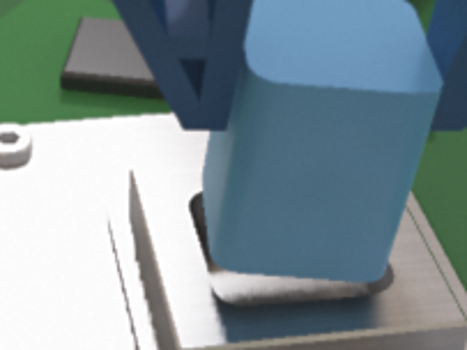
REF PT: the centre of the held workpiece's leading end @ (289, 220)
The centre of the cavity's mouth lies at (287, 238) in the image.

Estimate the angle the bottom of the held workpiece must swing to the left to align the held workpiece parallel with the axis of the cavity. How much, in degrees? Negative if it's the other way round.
-5
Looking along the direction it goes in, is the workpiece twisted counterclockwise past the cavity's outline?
No.
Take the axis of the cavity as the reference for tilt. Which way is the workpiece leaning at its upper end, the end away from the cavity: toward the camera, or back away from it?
Back away from it
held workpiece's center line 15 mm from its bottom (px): (320, 95)
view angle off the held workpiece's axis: 52°
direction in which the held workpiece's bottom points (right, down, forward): [-0.09, 0.80, 0.59]
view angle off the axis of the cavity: 50°
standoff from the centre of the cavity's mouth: 0.002 m
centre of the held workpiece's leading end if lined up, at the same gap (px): (289, 220)
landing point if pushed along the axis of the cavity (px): (287, 238)
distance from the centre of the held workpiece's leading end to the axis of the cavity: 0.000 m
